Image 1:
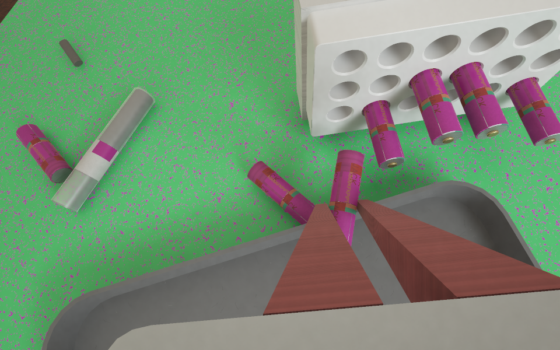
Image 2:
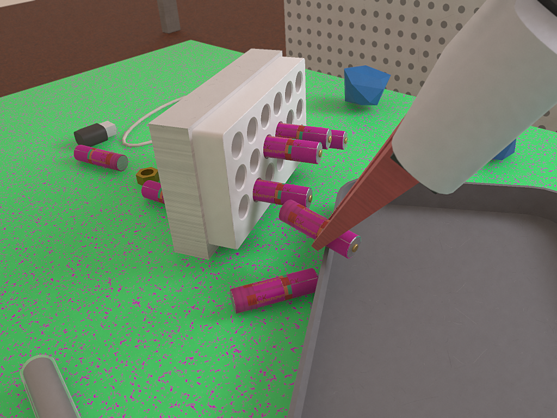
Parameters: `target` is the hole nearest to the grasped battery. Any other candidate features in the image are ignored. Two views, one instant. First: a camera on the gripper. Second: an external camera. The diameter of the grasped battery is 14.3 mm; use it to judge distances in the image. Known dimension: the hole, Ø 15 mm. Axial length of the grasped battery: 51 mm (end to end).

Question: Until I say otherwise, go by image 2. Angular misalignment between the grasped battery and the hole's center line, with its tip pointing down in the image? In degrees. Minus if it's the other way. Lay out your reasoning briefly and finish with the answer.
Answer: Tip at [286, 210]
50 mm back along its center line: [354, 247]
If it were straight, that would be at [367, 224]
The difference has a component of 25.0 px down in the image
At about 1.76 px/mm, that's 25.0 / 1.76 = 14.2 mm
Its tail end leans asin(14.2 / 50) = 16° that way, so its tip points up in the image
Answer: -16
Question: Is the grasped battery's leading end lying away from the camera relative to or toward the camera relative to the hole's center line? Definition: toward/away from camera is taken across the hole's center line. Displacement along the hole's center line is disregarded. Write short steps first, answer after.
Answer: Image 2: tip at [286, 210], hole at [244, 207]
Image 1: tip at [351, 154], hole at [339, 114]
Let g be the gap along the axis, d the offset away from image 2's camera, and s the offset downward in image 2
s ≈ -2.8 mm
In image 2 it looks 25.2 mm out along the axis: 0.92 g + 0.39 d = 25.2
In image 1 it looks 0.9 mm across the axis (right is positive): 0.65 d - 0.76 s = 0.9
Solving: g = 28.2 mm, d = -1.9 mm
Answer: Toward
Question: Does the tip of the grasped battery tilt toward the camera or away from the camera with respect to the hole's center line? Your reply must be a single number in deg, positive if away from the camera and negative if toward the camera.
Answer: 13
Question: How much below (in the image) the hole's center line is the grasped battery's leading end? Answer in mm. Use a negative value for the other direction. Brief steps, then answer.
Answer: Tip at [286, 210], hole at [244, 207]
Gap along the axis ≈ 28.2 mm
Pushed straight in, it lands at [243, 202]
Its miss has a component of 4.5 px up in the image
Scale that way ≈ 1.59 px/mm
Offset = 4.5 / 1.59 = 2.8 mm
Answer: -2.8
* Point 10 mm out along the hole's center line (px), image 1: [343, 128]
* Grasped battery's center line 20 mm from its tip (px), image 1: [345, 189]
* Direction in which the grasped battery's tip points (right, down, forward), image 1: [0.20, -0.94, 0.26]
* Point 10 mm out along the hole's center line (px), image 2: [258, 209]
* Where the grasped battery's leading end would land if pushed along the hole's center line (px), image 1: [340, 111]
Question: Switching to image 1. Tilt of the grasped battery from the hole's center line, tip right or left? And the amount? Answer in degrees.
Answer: 21° right
